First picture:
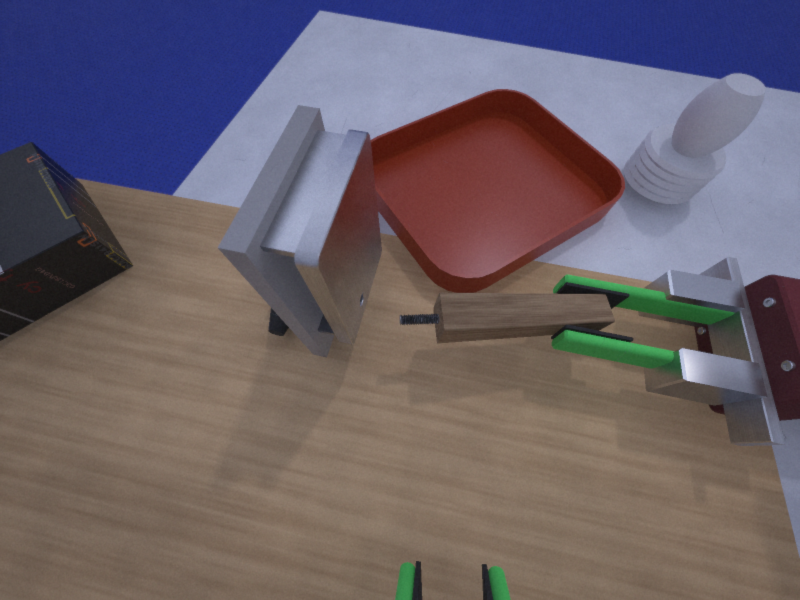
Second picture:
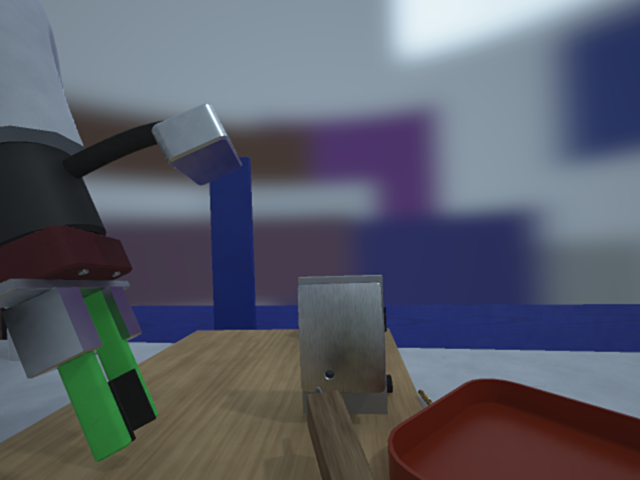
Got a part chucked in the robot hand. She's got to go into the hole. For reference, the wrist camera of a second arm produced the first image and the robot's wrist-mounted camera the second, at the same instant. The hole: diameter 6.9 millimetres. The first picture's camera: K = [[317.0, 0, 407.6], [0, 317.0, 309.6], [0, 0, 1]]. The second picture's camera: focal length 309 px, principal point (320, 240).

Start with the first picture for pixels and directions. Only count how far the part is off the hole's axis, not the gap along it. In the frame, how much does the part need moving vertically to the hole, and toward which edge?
6.8 mm, toward the top edge
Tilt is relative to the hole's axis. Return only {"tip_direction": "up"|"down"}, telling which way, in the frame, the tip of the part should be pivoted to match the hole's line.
{"tip_direction": "up"}
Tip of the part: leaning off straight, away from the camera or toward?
Toward
